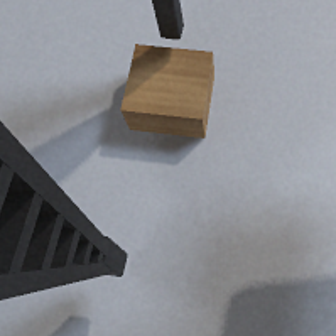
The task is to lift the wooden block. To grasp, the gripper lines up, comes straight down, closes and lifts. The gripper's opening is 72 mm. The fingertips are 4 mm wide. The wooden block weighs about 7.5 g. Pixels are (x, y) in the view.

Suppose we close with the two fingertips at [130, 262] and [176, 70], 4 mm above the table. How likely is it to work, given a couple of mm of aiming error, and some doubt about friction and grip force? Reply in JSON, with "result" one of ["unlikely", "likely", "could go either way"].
{"result": "could go either way"}
